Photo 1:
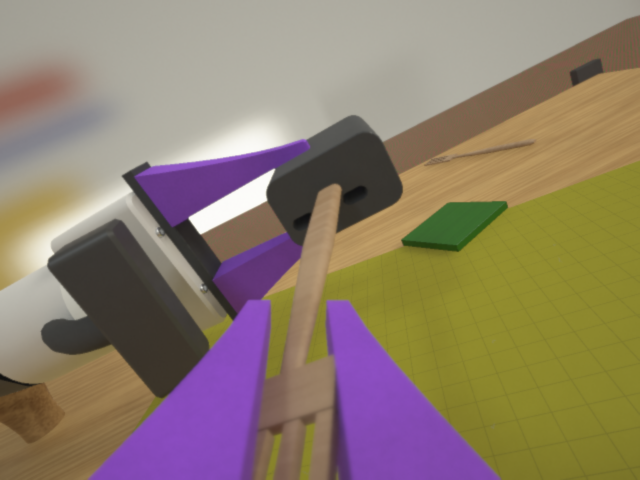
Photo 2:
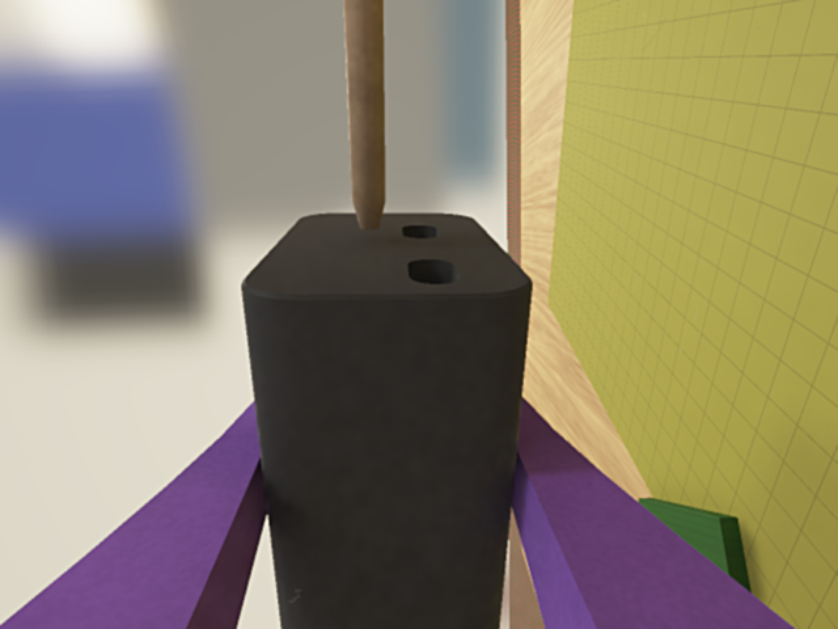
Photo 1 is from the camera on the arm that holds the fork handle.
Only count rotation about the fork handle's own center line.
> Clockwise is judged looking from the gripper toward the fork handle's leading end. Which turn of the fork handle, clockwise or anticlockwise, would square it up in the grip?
Clockwise
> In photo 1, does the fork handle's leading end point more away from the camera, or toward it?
Away
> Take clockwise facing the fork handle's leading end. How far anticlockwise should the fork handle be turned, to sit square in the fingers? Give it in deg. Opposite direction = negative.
32
